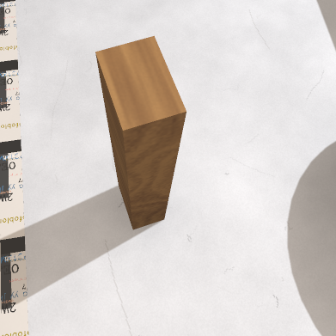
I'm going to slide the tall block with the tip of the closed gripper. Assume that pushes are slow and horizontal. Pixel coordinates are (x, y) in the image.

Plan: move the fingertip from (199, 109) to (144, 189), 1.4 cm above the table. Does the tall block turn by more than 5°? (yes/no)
yes
